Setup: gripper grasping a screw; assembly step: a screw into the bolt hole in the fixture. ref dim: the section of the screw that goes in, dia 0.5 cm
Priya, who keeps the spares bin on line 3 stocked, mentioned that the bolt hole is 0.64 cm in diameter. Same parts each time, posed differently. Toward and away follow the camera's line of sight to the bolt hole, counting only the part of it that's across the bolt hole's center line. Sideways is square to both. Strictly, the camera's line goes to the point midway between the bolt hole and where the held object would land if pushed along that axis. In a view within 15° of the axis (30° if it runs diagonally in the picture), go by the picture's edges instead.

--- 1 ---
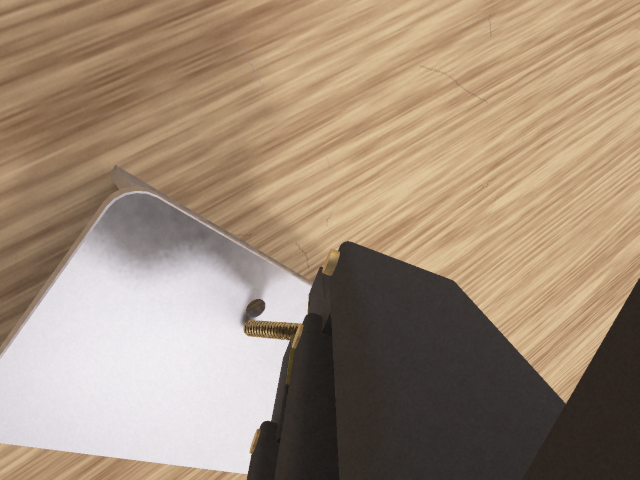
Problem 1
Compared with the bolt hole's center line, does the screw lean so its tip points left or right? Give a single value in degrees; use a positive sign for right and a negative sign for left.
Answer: -30.6

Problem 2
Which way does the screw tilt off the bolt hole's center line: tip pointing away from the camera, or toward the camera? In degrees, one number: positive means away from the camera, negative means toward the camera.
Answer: 8.2

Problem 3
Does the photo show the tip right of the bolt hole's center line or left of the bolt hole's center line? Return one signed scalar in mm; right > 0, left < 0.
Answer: -5

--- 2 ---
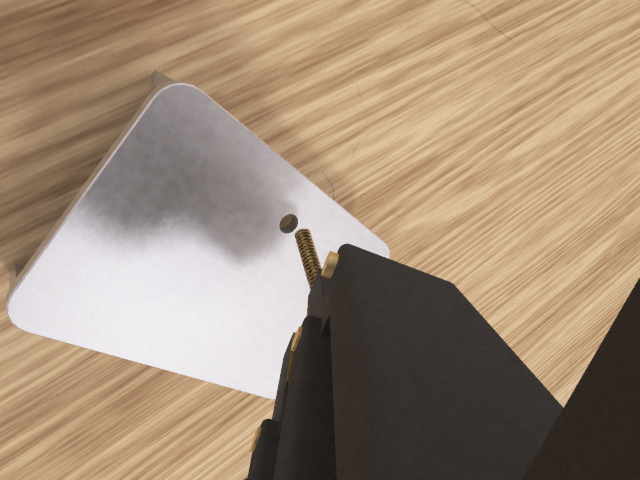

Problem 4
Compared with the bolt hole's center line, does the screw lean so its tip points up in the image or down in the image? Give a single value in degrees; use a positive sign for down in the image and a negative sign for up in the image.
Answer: -27.6

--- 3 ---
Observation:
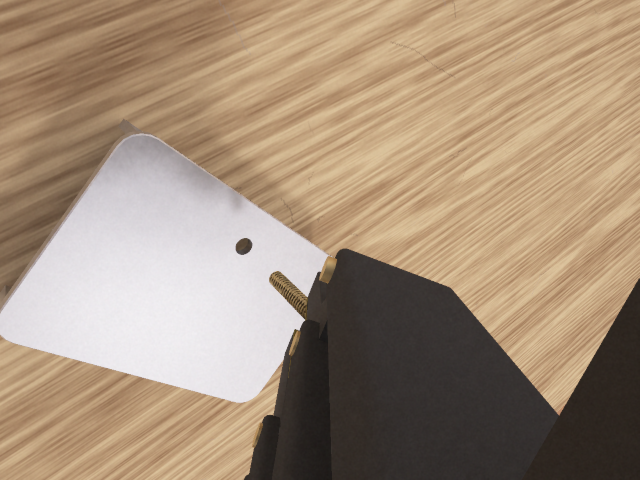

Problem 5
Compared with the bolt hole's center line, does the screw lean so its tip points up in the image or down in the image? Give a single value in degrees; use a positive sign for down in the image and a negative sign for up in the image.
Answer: 0.0

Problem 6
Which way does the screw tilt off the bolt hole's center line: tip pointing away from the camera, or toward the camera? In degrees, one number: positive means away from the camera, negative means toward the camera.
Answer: 0.0

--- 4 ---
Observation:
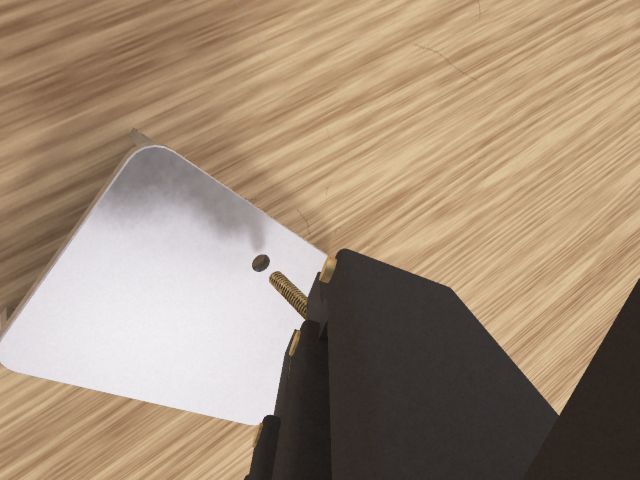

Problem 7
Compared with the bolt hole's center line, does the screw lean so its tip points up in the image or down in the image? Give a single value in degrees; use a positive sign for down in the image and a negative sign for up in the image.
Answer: 0.0

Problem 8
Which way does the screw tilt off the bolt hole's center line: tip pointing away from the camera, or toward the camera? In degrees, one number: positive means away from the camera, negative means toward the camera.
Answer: 0.0

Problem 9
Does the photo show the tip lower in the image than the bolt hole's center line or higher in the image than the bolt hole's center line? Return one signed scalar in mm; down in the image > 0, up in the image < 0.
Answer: 0

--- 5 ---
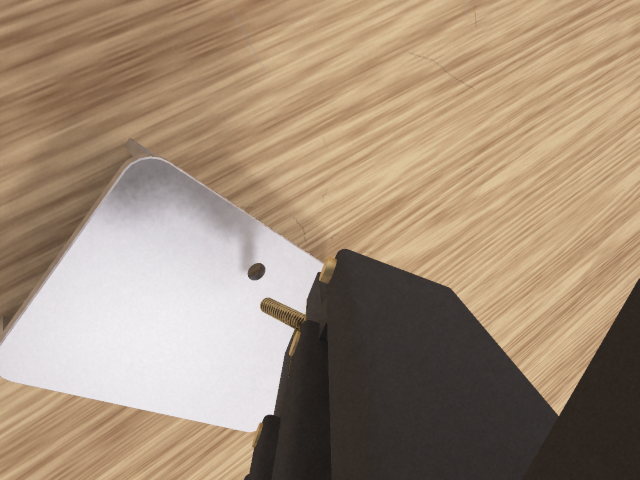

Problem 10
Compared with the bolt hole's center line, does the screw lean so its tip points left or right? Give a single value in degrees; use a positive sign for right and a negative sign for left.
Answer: -12.5

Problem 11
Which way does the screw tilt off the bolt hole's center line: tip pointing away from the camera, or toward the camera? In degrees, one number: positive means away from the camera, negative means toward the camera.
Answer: 7.9

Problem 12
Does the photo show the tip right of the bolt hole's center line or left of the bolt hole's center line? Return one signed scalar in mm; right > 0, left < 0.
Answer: -5

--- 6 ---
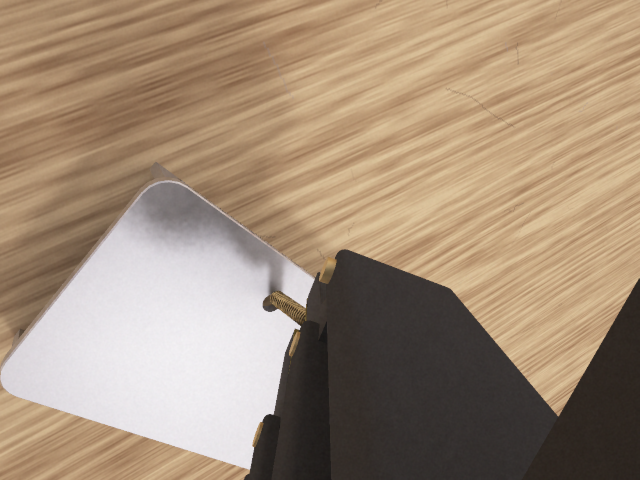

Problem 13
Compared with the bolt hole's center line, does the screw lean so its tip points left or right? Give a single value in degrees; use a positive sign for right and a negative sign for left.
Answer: -8.6

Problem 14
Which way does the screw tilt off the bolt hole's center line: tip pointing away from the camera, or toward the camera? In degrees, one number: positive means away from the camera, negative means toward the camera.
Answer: 6.0

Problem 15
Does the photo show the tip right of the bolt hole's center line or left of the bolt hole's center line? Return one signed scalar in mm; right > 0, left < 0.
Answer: 2

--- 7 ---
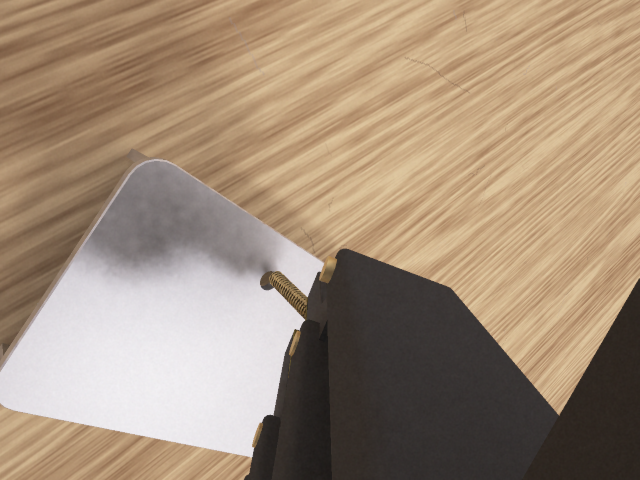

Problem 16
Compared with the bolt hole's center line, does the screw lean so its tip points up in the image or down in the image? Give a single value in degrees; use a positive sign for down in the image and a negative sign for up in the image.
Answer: -5.8

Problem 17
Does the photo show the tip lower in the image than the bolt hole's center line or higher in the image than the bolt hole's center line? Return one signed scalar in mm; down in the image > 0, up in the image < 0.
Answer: -2

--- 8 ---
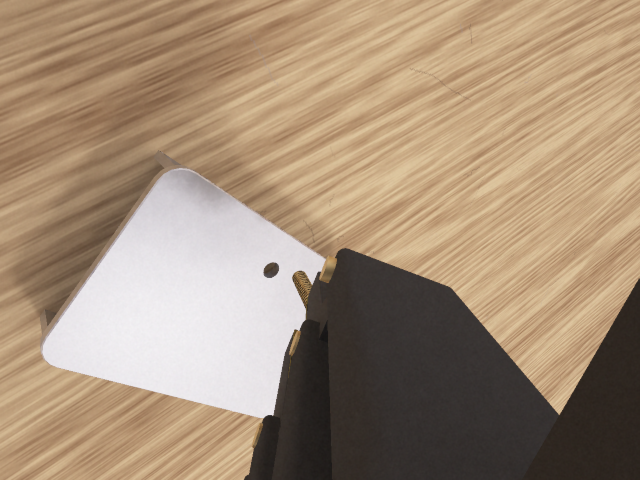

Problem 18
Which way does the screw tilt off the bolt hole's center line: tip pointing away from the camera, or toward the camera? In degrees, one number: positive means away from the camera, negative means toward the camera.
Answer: 14.6

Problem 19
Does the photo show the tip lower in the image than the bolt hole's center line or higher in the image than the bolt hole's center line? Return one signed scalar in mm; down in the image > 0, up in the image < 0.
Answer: -5
